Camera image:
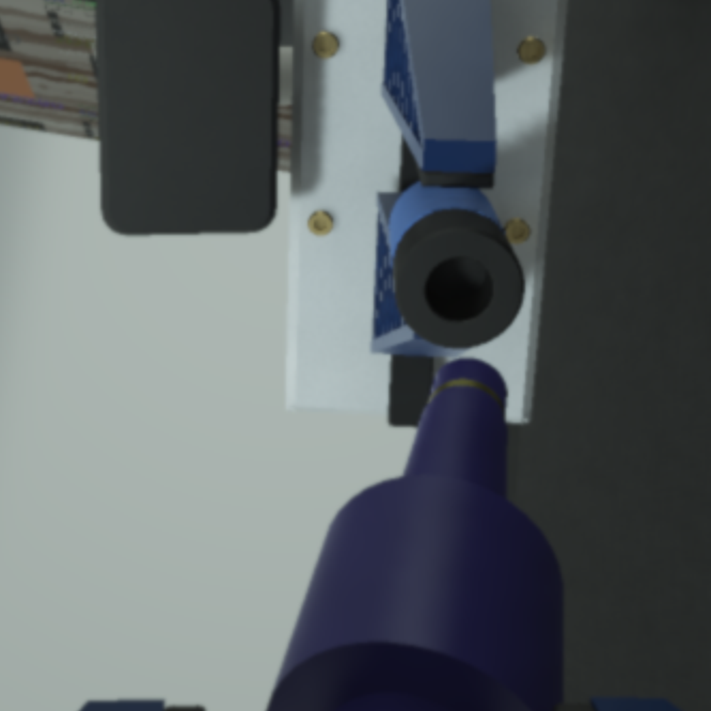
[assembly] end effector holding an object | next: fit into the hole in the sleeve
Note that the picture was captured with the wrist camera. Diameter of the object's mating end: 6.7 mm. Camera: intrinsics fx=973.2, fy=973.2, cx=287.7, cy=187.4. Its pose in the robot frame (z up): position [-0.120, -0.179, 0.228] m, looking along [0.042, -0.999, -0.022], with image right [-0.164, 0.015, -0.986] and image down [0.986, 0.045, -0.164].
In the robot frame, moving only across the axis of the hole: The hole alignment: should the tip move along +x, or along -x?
-x
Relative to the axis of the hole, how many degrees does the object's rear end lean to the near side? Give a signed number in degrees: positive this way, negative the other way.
-1
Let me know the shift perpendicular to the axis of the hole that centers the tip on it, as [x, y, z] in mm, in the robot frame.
[-3.6, 0.8, 0.2]
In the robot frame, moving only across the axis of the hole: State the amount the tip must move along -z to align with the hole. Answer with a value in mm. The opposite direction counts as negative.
0
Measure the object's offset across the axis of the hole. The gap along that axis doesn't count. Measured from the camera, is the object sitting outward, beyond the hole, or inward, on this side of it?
Outward
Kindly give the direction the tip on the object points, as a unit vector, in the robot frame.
[-0.31, -0.92, -0.22]
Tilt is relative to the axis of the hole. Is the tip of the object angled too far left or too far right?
Too far right
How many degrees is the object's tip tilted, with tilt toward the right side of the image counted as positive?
11°
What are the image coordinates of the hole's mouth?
(459, 290)
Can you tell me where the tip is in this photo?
(470, 388)
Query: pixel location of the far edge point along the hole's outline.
(467, 320)
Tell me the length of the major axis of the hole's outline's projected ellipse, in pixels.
68 px
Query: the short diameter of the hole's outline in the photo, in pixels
63 px
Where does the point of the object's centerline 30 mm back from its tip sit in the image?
(430, 627)
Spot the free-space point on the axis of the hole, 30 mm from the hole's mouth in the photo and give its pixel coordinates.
(497, 427)
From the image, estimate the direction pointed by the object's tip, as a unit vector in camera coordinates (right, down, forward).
[0.25, -0.31, 0.92]
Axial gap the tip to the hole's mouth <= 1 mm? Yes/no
No
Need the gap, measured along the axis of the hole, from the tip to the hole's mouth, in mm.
16 mm
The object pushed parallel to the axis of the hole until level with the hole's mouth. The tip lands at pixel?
(454, 322)
